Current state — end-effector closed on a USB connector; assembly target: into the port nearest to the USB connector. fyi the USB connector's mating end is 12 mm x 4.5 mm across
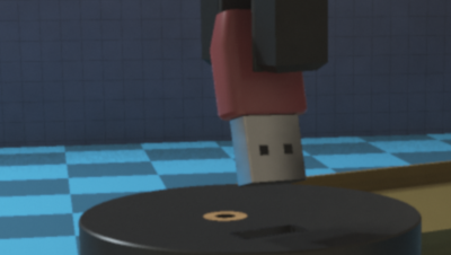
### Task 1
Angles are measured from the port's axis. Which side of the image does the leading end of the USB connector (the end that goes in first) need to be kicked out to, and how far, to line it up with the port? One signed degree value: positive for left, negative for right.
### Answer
7°

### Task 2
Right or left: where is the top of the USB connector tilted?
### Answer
left

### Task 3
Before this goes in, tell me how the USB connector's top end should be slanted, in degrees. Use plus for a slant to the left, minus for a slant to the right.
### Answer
-7°

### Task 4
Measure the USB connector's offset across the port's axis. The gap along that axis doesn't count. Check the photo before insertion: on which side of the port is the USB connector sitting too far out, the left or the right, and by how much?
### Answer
The right, 0.7 mm

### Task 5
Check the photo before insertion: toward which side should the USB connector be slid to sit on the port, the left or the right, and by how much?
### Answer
The left, 0.7 mm

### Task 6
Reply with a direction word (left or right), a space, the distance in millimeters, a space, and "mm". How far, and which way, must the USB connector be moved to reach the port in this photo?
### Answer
left 0.7 mm

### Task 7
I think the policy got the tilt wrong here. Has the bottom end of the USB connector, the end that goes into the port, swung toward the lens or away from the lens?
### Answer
toward

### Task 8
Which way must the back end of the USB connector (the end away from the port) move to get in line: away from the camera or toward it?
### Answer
Toward it
